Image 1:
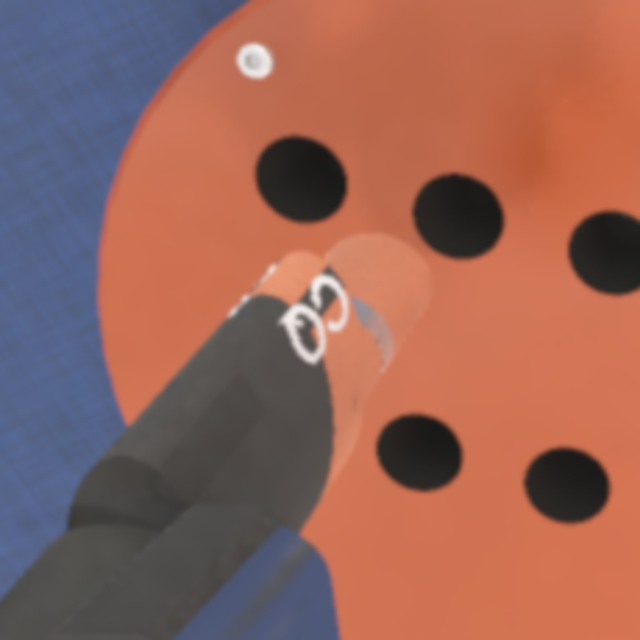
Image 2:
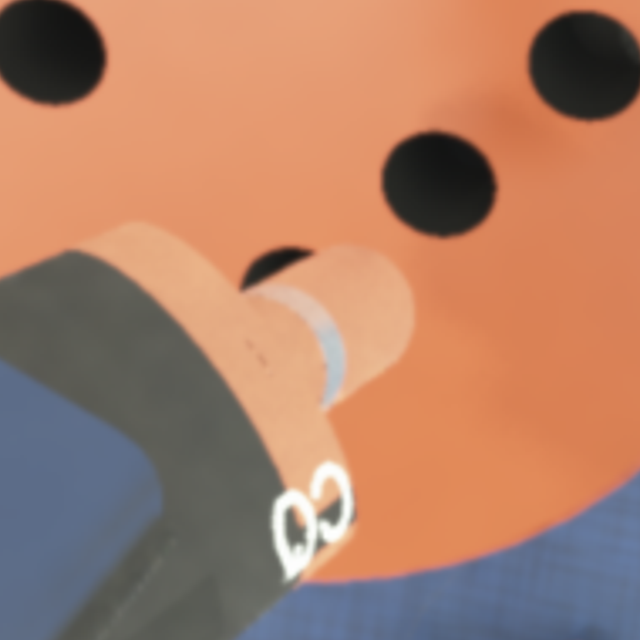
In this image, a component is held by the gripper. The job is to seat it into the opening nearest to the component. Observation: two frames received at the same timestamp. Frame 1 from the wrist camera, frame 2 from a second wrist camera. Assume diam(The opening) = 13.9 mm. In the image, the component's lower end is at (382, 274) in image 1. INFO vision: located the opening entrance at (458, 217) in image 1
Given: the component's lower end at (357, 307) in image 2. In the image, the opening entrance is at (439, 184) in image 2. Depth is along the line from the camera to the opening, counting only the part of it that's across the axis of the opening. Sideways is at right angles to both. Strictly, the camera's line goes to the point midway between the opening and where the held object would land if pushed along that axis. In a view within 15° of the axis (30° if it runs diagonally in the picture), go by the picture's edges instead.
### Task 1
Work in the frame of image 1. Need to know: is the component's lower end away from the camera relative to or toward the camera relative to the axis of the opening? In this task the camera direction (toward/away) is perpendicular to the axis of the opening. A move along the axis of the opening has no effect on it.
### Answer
toward
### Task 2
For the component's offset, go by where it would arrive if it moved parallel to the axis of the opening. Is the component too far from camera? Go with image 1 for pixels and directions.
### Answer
No
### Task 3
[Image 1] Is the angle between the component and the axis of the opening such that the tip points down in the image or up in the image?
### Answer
up
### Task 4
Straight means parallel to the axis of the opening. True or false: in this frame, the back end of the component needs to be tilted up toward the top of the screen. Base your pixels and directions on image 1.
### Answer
True
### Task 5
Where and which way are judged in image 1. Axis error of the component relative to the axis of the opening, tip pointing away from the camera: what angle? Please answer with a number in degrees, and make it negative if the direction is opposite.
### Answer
-9
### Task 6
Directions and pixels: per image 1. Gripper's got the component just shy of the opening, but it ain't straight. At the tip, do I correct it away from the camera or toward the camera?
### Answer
Away
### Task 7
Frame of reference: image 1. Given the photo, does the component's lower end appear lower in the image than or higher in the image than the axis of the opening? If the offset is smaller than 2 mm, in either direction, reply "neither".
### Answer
neither
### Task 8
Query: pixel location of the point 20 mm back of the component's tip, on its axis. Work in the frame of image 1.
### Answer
(301, 382)
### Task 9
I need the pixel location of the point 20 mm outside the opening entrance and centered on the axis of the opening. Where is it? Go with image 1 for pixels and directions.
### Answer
(395, 268)
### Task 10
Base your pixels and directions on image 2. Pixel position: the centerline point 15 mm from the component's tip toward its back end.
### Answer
(259, 367)
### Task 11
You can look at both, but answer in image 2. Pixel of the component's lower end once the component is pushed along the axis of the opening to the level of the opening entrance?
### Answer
(444, 196)
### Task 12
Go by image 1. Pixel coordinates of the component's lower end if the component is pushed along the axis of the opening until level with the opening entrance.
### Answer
(463, 208)
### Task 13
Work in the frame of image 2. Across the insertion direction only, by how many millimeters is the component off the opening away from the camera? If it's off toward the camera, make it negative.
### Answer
+0.9 mm
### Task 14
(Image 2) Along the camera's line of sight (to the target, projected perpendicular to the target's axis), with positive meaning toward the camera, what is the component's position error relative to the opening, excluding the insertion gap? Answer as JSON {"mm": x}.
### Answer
{"mm": -0.9}
